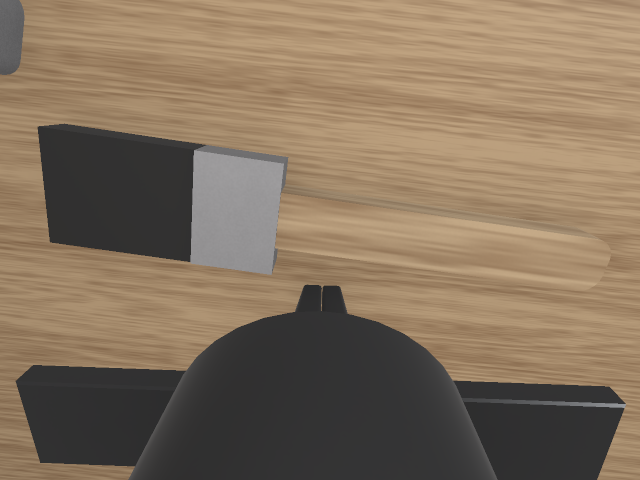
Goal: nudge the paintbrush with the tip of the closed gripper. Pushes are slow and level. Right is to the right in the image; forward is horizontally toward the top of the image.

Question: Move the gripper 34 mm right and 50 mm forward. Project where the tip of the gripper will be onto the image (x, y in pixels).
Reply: [432, 154]

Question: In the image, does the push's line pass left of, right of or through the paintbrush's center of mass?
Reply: Right of it

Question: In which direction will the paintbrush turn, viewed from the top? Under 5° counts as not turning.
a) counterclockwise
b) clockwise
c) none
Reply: a
